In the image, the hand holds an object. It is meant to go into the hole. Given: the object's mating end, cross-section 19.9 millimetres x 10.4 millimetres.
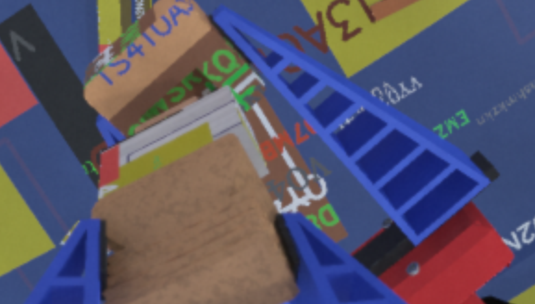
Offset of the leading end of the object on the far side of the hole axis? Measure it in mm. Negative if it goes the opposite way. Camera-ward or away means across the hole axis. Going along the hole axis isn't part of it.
+2
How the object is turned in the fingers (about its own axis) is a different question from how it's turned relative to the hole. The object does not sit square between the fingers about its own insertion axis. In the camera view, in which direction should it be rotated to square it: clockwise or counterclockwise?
Clockwise
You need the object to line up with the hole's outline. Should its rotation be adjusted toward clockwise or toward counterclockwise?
It should be adjusted toward counterclockwise.
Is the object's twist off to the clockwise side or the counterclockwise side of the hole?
clockwise
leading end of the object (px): [173, 125]
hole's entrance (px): [183, 106]
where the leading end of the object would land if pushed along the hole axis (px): [171, 115]
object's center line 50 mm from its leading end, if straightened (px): [192, 218]
